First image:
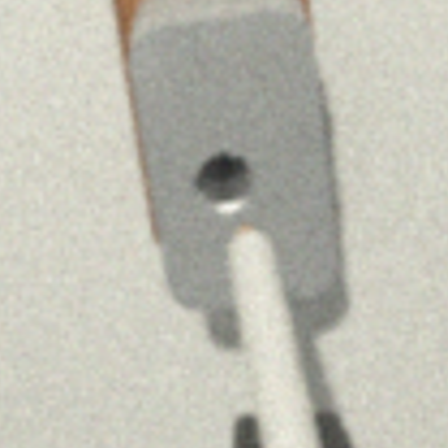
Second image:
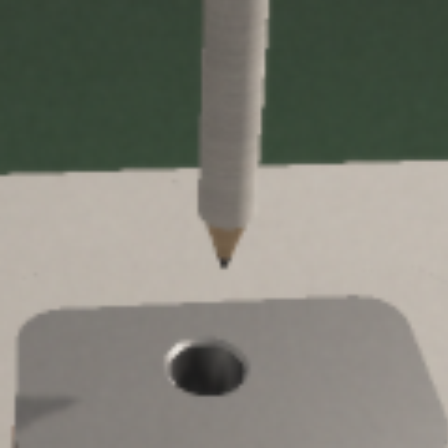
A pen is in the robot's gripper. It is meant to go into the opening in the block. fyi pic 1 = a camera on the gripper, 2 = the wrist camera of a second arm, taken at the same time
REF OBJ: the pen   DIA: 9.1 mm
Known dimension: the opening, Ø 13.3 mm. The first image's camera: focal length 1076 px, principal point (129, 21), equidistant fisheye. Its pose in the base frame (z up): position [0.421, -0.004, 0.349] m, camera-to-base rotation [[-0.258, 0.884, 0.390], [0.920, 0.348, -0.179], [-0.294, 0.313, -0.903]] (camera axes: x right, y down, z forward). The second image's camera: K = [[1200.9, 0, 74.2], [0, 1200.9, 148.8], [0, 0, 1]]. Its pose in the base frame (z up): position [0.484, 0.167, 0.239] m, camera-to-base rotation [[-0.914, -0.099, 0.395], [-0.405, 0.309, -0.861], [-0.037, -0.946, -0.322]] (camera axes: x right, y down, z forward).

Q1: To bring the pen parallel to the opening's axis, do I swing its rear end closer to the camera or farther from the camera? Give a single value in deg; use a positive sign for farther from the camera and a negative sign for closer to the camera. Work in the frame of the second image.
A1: 2.9
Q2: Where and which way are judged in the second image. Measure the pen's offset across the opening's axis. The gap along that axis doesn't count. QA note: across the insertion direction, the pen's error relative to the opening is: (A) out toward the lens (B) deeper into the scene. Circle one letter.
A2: A
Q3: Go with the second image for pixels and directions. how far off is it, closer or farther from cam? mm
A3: closer, 3.2 mm
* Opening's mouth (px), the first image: (224, 181)
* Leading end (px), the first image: (244, 223)
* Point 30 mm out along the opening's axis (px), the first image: (229, 243)
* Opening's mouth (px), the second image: (206, 366)
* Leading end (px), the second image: (223, 266)
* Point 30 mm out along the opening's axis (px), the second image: (212, 232)
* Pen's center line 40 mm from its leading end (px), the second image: (233, 60)
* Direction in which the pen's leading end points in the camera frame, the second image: [0.04, 0.81, 0.59]
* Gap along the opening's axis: 25.4 mm
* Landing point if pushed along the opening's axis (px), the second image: (218, 379)
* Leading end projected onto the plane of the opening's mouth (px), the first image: (239, 172)
